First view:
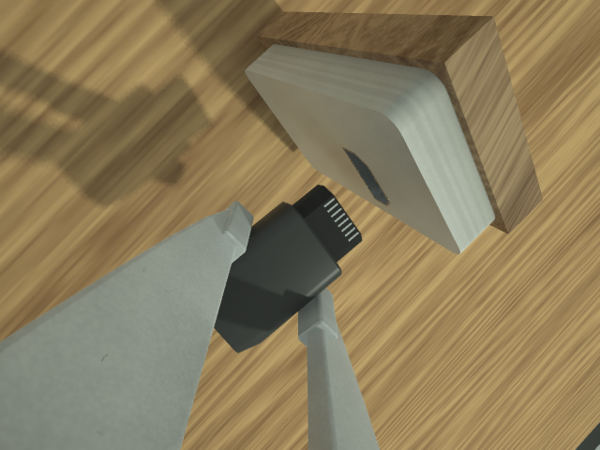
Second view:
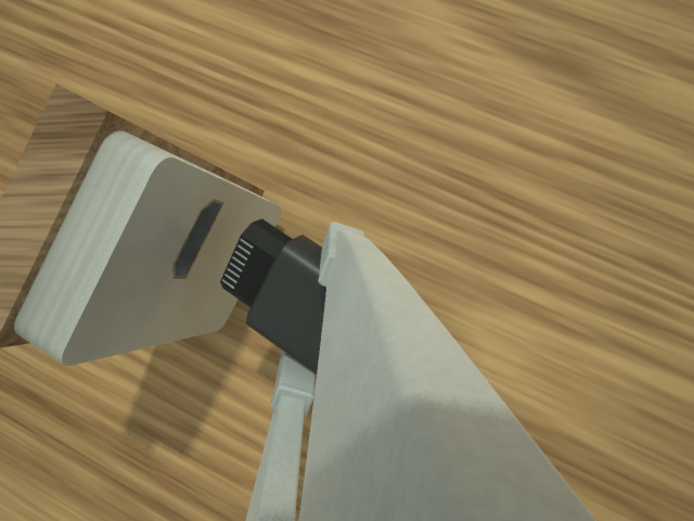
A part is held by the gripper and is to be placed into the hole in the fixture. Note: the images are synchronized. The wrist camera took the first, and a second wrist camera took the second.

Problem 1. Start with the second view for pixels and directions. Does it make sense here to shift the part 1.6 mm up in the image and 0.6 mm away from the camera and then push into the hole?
No. That move goes the wrong way. Swing the part's tail end 5 deg up in the image, pivoting on its tip. Turn it 20 deg clockwise, as seen from its tail end. Move the part 1.6 mm down in the image and 0.6 mm away from the camera. Then push it straight in.

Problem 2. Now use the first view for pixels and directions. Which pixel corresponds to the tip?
[342, 212]

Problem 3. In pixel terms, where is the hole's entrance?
[369, 179]

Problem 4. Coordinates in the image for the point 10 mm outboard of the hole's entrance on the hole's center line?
[343, 204]

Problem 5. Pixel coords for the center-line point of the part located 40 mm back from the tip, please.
[227, 308]

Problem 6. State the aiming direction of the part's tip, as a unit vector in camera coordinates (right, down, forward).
[0.77, -0.63, 0.13]

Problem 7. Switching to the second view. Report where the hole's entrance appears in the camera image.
[196, 239]

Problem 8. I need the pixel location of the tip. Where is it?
[238, 255]

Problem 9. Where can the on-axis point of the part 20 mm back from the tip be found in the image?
[306, 301]

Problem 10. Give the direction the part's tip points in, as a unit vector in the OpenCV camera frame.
[-0.82, -0.54, 0.16]

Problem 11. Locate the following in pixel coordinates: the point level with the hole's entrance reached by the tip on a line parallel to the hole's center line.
[198, 232]

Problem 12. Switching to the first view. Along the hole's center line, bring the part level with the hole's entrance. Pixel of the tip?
[372, 184]

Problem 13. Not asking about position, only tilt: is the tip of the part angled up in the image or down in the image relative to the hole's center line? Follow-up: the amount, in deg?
down, 4 deg
